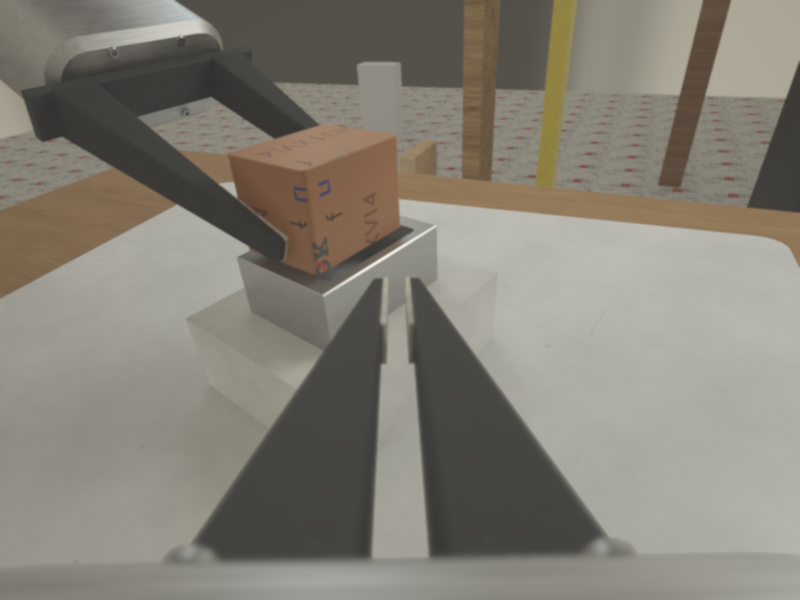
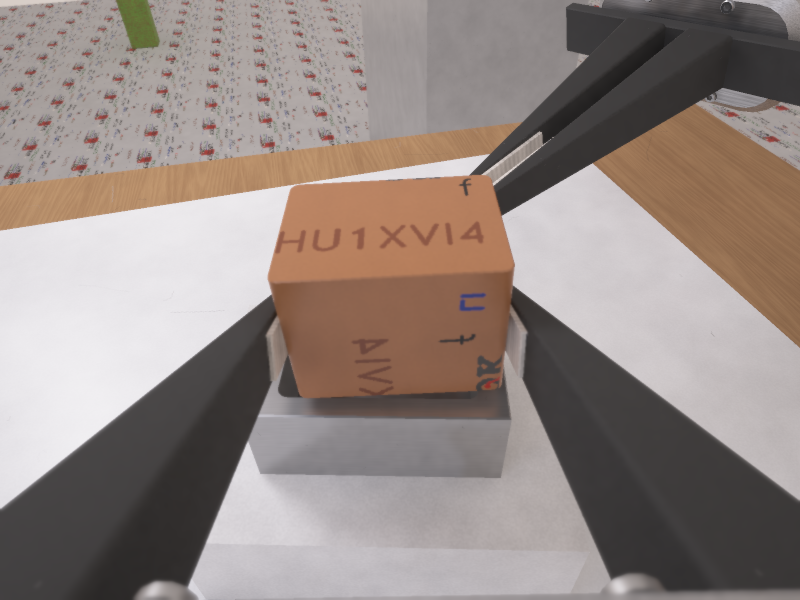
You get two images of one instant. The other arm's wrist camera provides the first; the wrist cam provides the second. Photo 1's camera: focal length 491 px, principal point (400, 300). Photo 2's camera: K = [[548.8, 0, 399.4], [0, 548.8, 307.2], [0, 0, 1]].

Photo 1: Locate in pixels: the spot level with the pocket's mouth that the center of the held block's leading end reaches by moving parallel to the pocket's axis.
(328, 244)
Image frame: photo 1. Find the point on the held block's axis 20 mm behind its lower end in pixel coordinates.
(321, 194)
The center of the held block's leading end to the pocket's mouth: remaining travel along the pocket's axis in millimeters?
3.5 mm
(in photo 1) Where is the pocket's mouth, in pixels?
(340, 241)
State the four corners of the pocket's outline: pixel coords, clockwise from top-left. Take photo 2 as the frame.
(301, 293), (469, 294), (479, 399), (275, 397)
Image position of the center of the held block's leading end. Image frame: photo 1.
(327, 237)
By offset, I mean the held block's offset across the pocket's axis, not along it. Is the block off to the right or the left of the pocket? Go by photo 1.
It's off to the left.
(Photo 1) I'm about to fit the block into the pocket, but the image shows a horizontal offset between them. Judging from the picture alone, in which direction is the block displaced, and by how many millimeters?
Left, 5.6 mm.
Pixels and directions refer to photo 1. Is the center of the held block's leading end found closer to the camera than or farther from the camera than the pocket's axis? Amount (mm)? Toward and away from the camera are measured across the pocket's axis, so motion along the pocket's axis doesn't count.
2.0 mm closer
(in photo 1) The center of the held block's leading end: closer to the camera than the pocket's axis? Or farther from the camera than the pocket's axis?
closer
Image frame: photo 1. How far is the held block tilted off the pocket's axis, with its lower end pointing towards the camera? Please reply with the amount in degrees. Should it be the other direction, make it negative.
1
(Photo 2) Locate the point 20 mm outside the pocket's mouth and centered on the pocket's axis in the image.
(377, 291)
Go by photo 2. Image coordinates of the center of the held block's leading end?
(399, 338)
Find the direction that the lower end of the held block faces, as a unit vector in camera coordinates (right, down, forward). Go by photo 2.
[0.05, 0.74, 0.67]
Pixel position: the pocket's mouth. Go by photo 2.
(381, 341)
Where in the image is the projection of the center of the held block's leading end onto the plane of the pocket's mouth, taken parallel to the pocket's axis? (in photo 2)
(399, 346)
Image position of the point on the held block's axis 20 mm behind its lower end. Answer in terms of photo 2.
(395, 286)
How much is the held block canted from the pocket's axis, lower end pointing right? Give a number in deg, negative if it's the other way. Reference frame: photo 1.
-1
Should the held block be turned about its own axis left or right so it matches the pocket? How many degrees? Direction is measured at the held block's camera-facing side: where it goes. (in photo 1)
3 degrees left
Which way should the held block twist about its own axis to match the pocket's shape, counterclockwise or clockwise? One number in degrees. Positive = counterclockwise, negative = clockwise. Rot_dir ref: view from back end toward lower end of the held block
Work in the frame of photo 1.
-3
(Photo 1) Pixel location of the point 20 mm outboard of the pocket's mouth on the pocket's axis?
(334, 199)
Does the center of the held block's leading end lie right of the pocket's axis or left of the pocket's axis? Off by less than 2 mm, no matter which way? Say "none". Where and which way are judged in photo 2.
right
